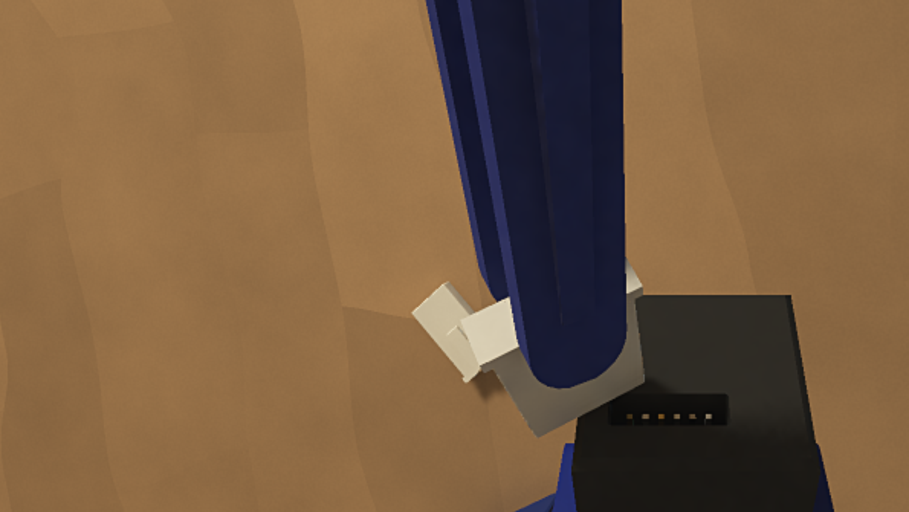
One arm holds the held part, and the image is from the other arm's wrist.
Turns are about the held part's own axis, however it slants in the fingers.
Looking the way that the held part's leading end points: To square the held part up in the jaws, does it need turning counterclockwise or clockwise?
counterclockwise
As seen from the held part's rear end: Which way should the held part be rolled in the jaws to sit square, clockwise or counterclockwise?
counterclockwise
